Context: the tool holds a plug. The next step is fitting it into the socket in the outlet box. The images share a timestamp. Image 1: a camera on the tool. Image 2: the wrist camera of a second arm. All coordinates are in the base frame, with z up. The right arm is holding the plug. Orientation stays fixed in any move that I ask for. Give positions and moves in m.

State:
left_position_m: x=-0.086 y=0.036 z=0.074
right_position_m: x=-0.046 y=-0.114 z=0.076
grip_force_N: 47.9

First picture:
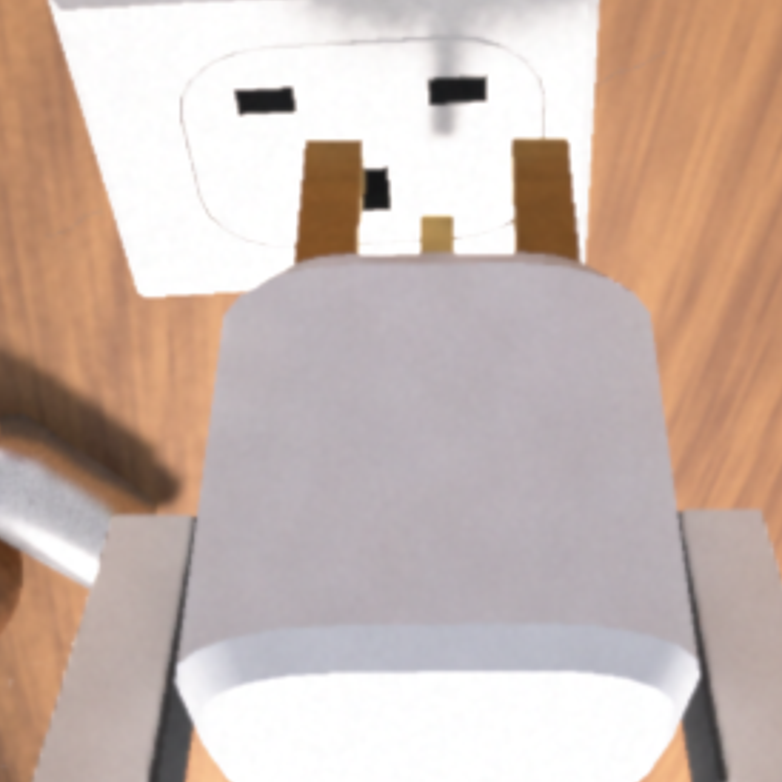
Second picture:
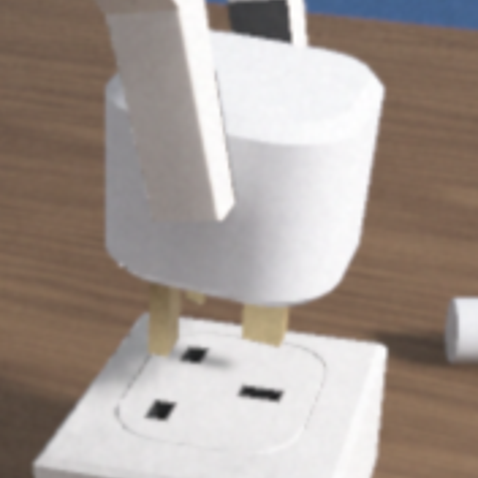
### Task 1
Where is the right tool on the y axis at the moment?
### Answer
-0.114
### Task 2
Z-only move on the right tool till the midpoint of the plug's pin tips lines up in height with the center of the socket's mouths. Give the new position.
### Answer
x=-0.046 y=-0.114 z=0.068
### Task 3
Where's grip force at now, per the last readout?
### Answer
47.9 N
